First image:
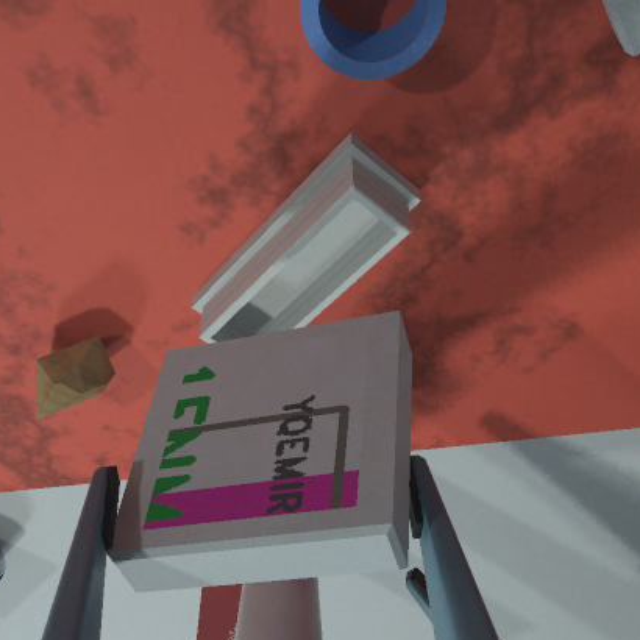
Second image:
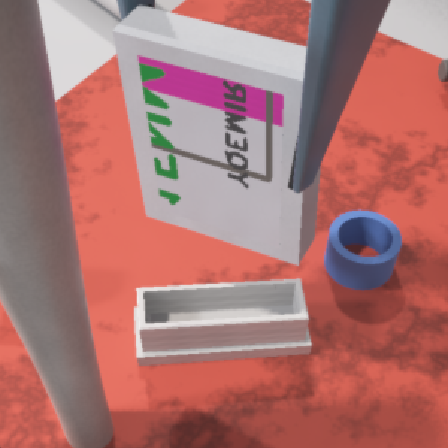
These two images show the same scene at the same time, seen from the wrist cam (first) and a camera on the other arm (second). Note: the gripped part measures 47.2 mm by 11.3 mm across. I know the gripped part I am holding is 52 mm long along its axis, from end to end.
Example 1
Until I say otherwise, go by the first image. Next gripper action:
Swing the gripped part's back end 5 degrees right, pivoting on its leading end. Twist it 33 degrees counterclockwise, as seen from its back end. Move the gripped part 2.0 mm right and 4.4 mm farther from the camera. Then slide it straight in.
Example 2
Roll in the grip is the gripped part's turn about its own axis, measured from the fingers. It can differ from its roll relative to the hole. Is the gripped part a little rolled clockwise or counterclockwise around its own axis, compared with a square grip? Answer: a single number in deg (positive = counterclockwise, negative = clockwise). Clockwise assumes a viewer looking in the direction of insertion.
18
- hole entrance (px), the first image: (298, 288)
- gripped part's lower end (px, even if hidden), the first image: (287, 349)
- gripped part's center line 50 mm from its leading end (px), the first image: (254, 556)
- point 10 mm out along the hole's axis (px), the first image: (298, 317)
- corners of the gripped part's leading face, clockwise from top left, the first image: (174, 350), (395, 312), (405, 348), (191, 382)
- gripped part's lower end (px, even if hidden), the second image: (229, 230)
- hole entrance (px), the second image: (222, 302)
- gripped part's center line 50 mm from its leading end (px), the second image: (219, 46)
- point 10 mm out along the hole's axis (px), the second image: (222, 280)
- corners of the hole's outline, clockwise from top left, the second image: (143, 291), (295, 282), (301, 313), (145, 323)
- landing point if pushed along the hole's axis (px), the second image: (228, 291)
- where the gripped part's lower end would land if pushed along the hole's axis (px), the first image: (290, 272)
